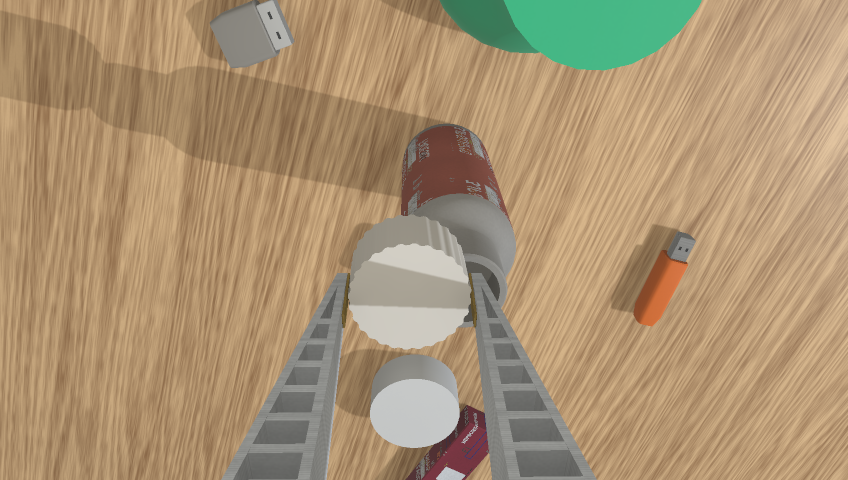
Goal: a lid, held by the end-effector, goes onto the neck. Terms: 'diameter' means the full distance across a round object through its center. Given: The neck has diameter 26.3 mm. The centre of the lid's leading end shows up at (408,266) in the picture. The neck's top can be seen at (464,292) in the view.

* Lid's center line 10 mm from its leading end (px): (409,283)
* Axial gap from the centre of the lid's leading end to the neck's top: 1.6 mm
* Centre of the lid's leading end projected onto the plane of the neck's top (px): (408,263)
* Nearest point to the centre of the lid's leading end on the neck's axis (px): (464,295)

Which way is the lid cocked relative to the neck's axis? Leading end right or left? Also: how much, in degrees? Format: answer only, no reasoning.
2° left

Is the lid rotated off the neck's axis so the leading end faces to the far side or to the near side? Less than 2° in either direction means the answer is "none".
none

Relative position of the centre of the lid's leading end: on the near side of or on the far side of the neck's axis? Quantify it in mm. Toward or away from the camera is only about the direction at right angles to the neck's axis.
11.5 mm to the near side

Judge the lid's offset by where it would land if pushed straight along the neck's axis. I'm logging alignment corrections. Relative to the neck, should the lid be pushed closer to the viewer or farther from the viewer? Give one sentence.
It should be pushed farther from the viewer.
